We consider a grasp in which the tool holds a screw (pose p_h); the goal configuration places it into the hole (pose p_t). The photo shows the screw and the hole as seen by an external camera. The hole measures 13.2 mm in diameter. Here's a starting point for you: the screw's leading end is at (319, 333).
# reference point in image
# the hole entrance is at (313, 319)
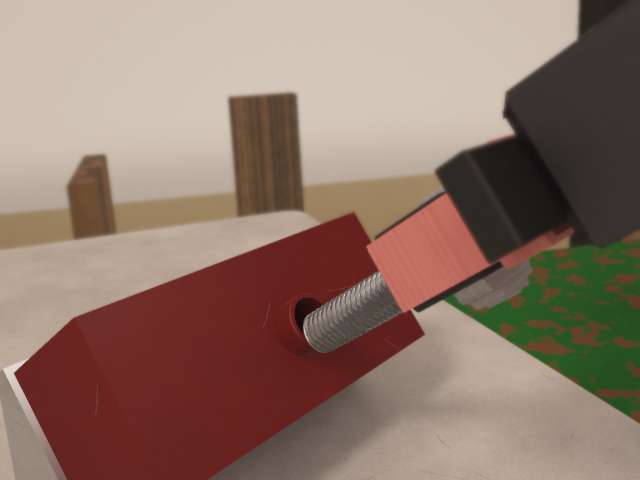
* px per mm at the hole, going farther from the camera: 2.5
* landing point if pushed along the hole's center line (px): (315, 335)
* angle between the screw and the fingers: 0°
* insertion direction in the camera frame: [-0.62, 0.44, 0.65]
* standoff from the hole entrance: 2 mm
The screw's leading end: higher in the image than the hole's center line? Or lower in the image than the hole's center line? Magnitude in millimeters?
lower, 4 mm
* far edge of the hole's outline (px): (327, 311)
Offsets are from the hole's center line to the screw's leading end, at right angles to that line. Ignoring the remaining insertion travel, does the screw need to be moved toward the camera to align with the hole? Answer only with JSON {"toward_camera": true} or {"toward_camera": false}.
{"toward_camera": false}
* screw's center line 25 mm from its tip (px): (380, 297)
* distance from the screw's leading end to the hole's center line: 5 mm
